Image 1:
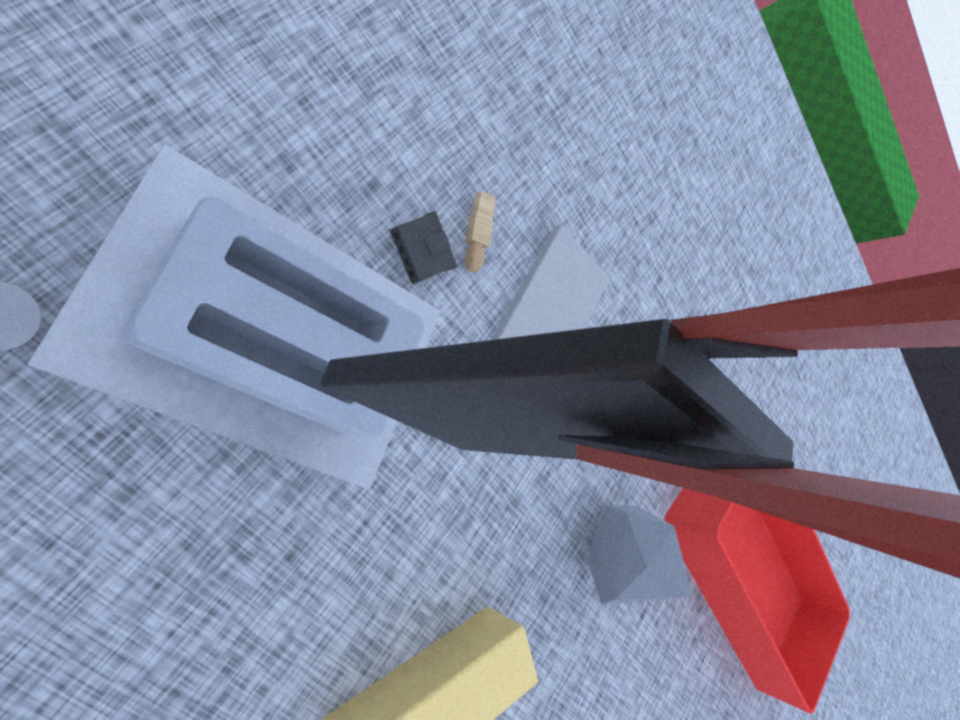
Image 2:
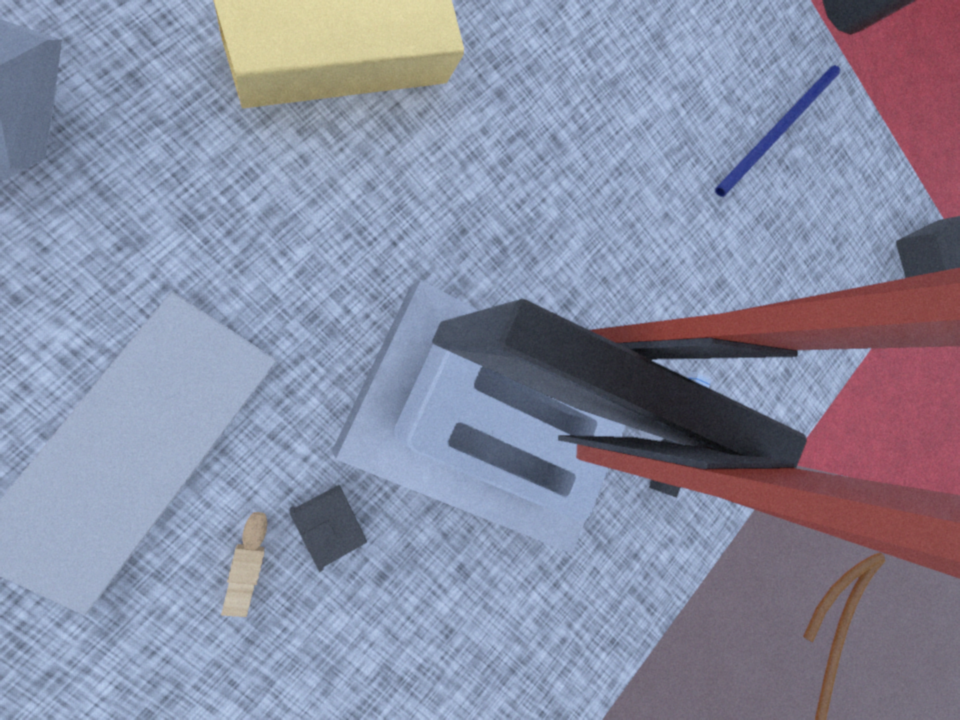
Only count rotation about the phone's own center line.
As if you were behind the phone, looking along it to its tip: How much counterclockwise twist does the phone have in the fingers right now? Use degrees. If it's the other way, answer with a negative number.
-20
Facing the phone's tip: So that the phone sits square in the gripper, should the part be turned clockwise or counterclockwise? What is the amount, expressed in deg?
clockwise, 20°
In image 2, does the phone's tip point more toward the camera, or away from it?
away
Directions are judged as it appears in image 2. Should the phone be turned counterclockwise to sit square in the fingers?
yes
